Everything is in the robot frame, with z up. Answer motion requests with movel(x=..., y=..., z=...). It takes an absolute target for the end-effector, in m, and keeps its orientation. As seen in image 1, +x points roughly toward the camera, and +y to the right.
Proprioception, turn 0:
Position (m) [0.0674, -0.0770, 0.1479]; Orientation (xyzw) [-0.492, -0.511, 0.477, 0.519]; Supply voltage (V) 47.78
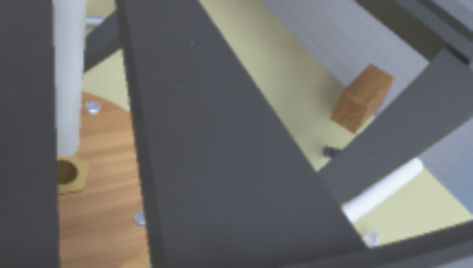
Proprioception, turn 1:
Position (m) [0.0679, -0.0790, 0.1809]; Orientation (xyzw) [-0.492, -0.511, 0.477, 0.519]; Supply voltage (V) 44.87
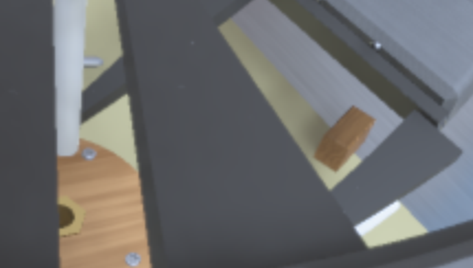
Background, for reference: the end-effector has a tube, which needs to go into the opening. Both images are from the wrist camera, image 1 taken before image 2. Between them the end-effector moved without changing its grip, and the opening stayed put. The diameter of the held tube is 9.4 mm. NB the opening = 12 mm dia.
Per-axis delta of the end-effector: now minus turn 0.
[0.0005, -0.0020, 0.0330]
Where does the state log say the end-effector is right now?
[0.0679, -0.0790, 0.1809]
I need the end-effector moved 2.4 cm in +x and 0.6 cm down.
movel(x=0.0919, y=-0.0790, z=0.1749)
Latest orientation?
[-0.492, -0.511, 0.477, 0.519]
